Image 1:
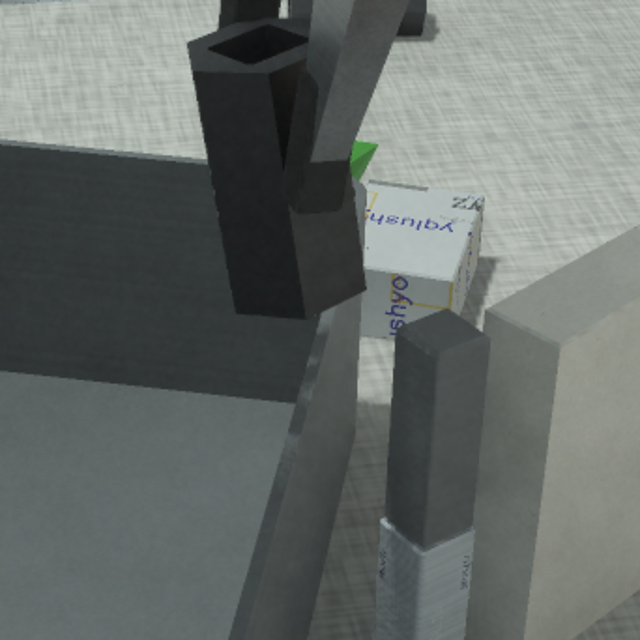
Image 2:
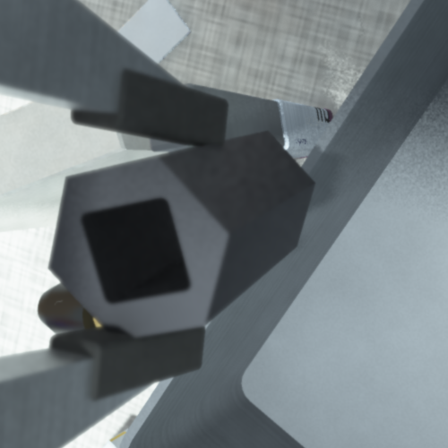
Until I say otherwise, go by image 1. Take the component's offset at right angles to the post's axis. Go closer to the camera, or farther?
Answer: Closer.
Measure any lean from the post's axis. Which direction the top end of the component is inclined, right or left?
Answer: It is inclined to the left.
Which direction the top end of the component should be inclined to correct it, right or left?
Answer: It should be inclined to the right.
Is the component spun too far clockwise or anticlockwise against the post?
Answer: anticlockwise
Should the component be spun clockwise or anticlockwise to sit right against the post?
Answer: clockwise
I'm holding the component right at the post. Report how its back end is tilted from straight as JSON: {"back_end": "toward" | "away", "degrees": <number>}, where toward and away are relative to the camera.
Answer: {"back_end": "away", "degrees": 3}
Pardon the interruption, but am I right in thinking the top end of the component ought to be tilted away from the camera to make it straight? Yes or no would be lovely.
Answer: No
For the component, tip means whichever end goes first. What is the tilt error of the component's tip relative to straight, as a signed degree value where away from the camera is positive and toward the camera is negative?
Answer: -3°
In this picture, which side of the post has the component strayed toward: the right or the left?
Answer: It has strayed toward the left.
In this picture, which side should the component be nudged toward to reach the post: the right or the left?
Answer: It should be nudged toward the right.
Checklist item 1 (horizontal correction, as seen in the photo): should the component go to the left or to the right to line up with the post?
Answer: Right
